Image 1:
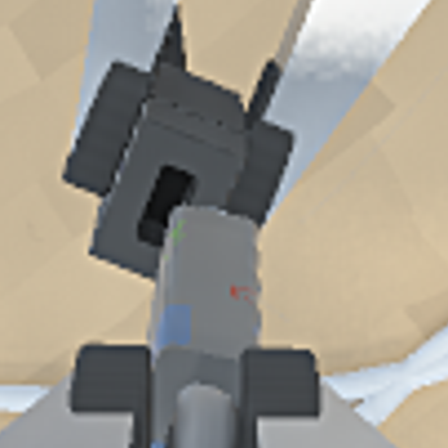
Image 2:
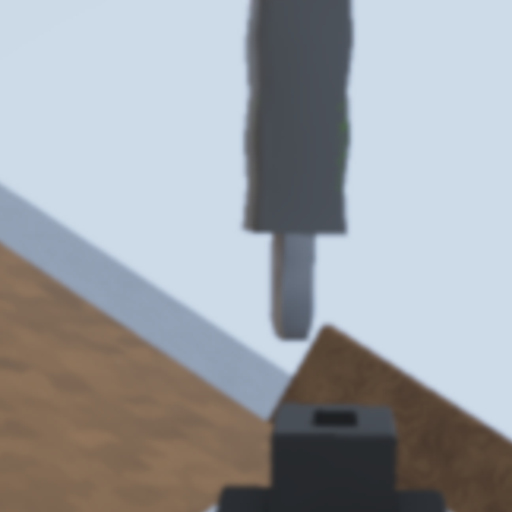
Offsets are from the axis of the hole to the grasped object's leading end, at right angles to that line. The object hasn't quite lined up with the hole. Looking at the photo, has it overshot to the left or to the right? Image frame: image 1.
It has overshot to the right.

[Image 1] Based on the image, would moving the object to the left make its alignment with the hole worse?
No

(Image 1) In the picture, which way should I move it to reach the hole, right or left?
left

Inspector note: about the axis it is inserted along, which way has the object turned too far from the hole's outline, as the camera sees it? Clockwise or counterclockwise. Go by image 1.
counterclockwise

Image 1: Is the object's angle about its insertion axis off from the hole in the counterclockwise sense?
Yes.

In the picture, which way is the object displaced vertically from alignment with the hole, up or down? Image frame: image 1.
Down

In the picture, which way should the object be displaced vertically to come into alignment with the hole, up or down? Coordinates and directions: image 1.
Up
